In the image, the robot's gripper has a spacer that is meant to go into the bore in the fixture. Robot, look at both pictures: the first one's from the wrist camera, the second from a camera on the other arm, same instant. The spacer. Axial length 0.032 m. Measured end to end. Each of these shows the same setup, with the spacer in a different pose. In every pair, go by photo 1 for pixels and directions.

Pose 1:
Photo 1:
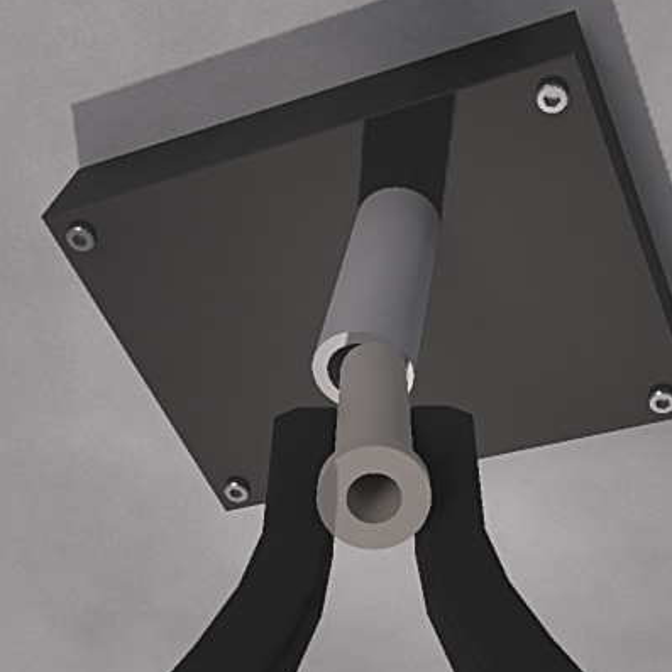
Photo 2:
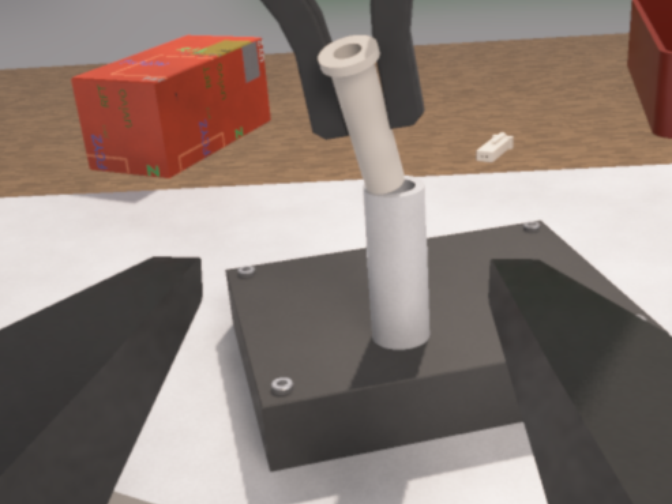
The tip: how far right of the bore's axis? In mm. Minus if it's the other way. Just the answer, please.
1
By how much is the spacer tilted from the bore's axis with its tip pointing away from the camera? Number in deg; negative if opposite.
18
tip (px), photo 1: (373, 373)
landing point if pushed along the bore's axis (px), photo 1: (375, 365)

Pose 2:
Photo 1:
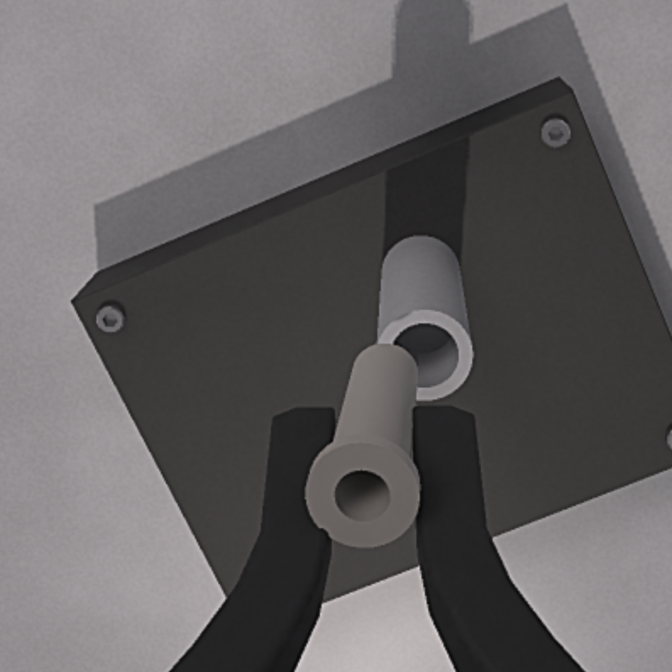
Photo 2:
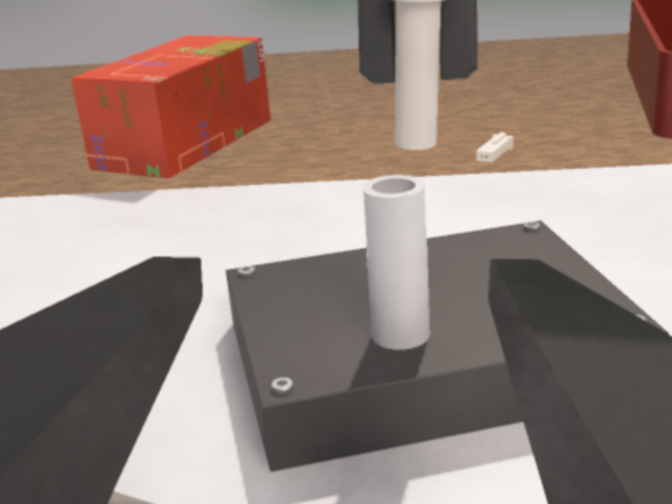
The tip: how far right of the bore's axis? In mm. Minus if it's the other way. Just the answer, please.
-5
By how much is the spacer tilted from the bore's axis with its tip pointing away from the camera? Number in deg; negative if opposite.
1
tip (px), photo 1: (385, 374)
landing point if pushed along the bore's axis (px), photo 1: (386, 345)
